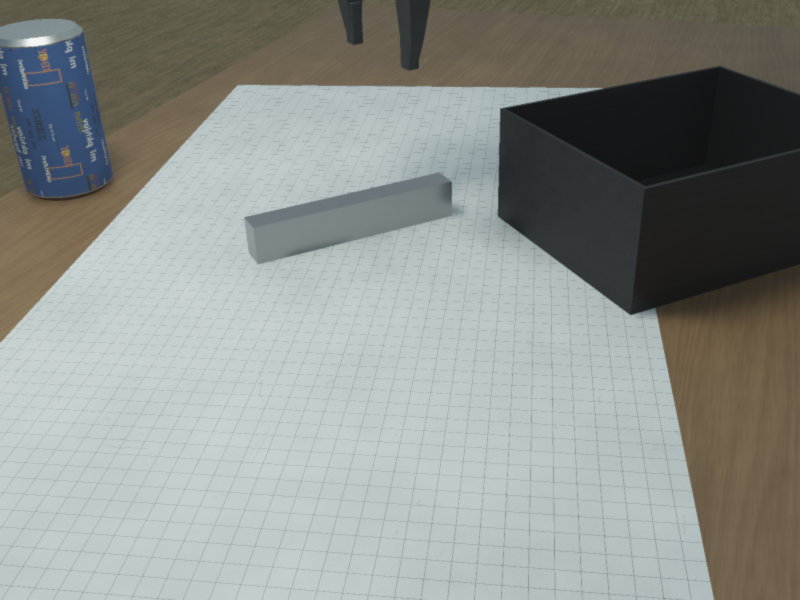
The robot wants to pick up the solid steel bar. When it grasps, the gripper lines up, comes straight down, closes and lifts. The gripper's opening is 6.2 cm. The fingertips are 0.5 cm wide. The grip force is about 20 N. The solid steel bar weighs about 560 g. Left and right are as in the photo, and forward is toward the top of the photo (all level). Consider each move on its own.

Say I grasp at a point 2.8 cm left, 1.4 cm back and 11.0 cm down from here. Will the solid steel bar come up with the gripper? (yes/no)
yes

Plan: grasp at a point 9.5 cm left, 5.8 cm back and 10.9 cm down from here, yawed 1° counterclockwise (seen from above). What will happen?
The fingers miss it, and close on air.

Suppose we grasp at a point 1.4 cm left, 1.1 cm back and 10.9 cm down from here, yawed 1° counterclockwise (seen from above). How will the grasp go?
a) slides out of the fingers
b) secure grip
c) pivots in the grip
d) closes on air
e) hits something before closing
b

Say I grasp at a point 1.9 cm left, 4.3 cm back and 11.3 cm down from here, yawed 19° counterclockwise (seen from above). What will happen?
A finger hits the solid steel bar on the way in.

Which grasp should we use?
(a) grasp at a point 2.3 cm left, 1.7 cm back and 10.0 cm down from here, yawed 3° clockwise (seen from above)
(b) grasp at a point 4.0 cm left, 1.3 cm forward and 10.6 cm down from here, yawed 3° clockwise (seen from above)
(a)

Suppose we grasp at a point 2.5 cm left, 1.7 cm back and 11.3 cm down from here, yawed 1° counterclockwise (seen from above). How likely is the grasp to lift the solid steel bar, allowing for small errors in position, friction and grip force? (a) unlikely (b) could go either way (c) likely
c
